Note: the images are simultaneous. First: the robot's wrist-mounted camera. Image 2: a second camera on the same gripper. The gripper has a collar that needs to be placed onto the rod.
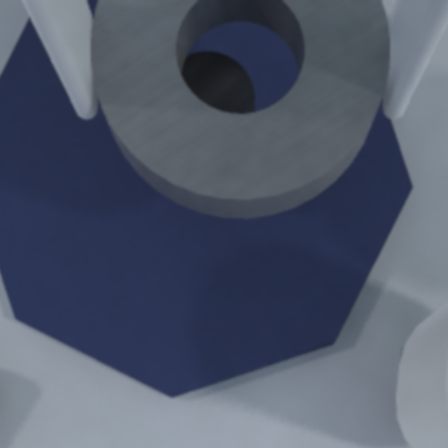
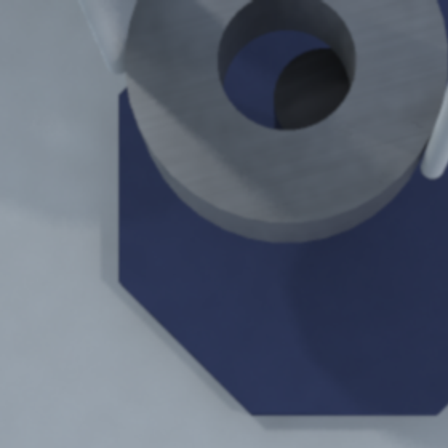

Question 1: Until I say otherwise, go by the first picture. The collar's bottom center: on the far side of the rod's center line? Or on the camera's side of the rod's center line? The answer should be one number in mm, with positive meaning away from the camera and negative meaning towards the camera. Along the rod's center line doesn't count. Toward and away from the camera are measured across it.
2.2

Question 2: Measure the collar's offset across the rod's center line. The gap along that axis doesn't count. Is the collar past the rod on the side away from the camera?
Yes

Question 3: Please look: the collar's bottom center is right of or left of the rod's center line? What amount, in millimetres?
right, 6.9 mm

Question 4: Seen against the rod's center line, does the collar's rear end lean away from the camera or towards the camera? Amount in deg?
0 deg

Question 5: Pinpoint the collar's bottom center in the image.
(240, 80)

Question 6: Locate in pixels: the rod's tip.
(207, 98)

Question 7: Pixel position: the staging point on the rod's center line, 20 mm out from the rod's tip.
(201, 36)

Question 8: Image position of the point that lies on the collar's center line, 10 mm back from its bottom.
(240, 50)

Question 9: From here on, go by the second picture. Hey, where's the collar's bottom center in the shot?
(286, 94)

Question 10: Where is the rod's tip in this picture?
(324, 98)

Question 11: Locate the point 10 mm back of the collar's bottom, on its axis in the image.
(286, 62)

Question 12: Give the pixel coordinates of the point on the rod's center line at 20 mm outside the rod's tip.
(330, 31)

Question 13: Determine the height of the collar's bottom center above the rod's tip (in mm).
1.9 mm

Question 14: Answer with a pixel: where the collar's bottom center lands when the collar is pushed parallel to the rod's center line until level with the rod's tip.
(286, 100)

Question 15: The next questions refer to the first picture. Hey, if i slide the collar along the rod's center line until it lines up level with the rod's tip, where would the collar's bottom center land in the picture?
(240, 86)
